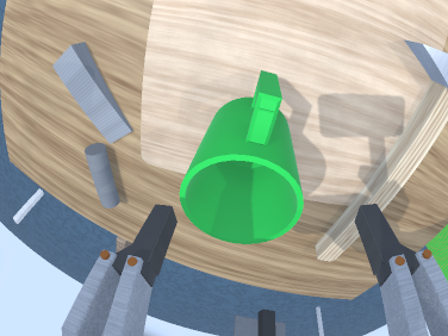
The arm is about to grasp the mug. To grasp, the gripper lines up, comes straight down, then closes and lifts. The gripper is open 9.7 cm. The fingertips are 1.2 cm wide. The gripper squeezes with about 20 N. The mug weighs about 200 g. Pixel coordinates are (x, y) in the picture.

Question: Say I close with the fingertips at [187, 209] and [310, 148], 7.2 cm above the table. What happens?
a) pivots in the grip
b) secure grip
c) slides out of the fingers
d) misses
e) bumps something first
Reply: b
